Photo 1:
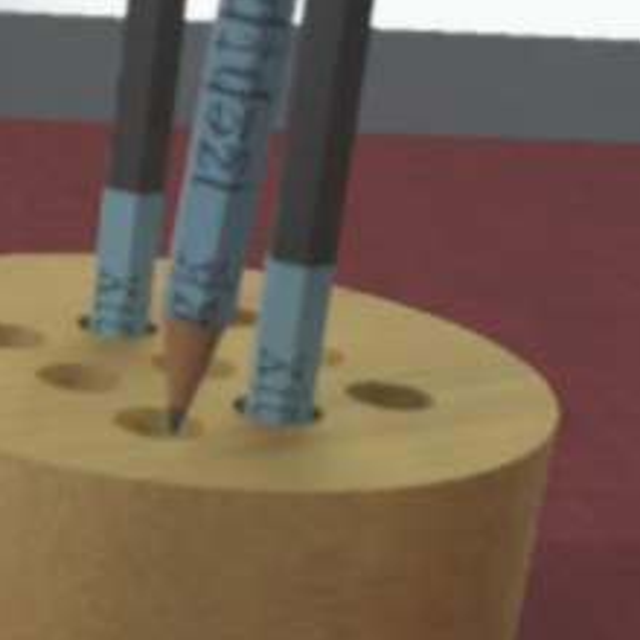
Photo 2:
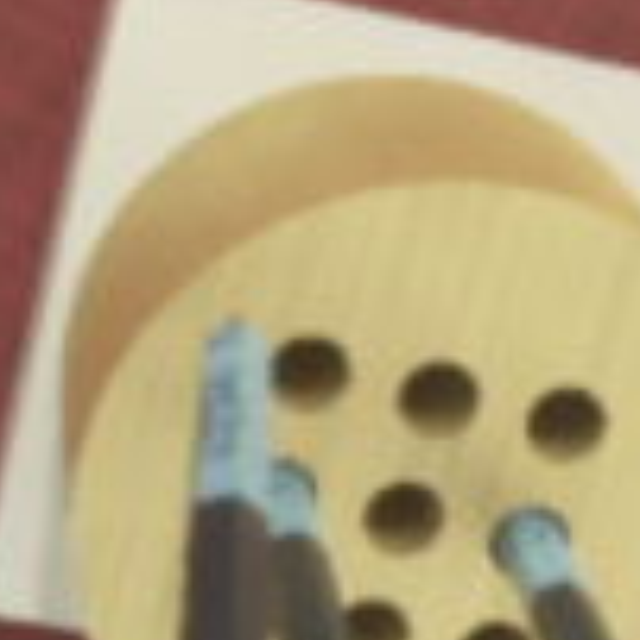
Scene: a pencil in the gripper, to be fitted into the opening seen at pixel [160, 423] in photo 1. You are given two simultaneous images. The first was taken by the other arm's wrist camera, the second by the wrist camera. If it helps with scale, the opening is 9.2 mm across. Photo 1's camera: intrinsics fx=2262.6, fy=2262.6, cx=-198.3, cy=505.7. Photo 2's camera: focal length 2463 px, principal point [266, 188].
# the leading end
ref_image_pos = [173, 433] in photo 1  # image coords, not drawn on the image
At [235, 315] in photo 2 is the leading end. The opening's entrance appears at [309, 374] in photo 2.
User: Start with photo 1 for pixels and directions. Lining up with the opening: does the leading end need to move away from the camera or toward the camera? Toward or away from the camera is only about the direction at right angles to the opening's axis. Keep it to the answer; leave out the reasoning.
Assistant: Away

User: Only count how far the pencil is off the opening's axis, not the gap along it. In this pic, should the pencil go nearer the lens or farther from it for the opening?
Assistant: Farther

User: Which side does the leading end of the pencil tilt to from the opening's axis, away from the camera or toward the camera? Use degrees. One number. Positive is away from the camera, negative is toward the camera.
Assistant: 5

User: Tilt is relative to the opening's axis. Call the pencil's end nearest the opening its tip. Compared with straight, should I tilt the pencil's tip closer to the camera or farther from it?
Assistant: Closer to the camera.

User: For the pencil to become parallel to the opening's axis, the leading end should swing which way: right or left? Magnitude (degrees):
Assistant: 3° right

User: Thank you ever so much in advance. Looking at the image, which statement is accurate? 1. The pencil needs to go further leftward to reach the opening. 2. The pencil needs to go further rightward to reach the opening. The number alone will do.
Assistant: 1

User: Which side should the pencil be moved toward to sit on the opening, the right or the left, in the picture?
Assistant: left
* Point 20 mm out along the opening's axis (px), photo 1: [185, 225]
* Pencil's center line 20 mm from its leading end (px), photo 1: [212, 232]
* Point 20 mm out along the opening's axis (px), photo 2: [333, 448]
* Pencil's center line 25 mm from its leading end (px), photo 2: [232, 397]
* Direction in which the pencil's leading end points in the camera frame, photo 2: [0.00, -0.26, 0.97]
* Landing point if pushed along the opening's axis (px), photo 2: [232, 305]
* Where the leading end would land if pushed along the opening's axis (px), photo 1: [169, 464]

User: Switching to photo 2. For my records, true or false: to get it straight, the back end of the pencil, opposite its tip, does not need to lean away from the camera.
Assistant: False

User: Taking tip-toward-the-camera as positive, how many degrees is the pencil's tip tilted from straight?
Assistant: -4 degrees
